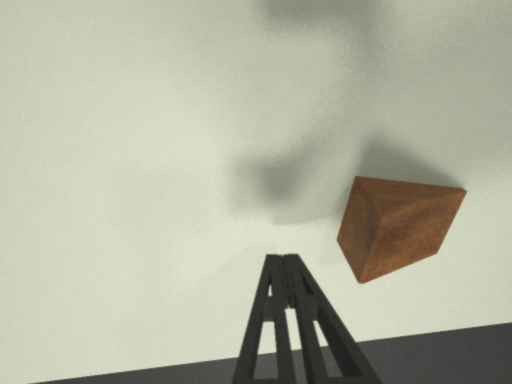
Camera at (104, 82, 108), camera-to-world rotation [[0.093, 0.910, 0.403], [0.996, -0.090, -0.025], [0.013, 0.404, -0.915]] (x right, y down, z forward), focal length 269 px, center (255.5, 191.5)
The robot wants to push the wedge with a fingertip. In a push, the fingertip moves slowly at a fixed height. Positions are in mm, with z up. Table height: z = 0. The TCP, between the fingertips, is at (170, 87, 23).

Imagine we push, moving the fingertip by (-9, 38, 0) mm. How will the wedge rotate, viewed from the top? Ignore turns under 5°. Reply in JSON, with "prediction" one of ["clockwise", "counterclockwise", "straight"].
{"prediction": "clockwise"}

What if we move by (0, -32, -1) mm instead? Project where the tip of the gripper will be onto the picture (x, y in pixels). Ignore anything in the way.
(201, 263)
